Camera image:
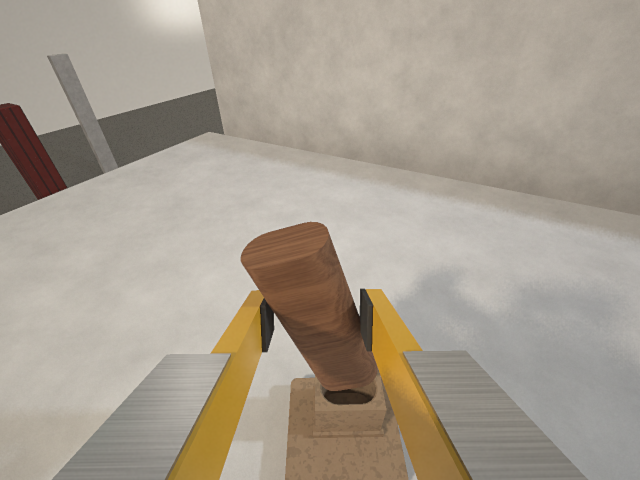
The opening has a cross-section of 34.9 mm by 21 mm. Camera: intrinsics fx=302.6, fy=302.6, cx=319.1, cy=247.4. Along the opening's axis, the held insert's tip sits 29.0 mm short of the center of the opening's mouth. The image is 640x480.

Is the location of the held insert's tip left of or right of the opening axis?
Left
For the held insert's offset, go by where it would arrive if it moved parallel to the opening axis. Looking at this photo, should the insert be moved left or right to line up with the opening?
It should be moved right.
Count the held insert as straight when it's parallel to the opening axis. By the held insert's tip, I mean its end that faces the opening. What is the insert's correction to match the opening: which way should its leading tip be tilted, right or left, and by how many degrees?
Left, 16 degrees
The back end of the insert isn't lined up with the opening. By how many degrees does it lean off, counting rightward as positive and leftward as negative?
-16°
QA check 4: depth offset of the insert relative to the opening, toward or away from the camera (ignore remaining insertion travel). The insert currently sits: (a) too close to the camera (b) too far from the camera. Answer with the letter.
a
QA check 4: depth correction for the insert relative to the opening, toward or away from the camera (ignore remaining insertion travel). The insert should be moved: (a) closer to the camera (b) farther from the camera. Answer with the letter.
b
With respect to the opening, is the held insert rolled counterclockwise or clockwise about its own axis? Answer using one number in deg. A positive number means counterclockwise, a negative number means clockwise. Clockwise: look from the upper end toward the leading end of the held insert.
0
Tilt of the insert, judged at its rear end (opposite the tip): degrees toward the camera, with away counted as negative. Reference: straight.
5°
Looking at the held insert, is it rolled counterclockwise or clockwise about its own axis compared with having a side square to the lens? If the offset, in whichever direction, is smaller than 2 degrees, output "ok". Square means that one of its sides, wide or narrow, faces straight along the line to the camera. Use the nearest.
Clockwise
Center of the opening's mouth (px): (348, 386)
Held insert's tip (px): (347, 370)
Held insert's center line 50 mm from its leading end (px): (321, 320)
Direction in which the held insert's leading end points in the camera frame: [0.29, 0.72, 0.62]
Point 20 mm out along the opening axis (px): (350, 370)
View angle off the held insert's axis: 29 degrees
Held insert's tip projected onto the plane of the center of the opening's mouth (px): (345, 395)
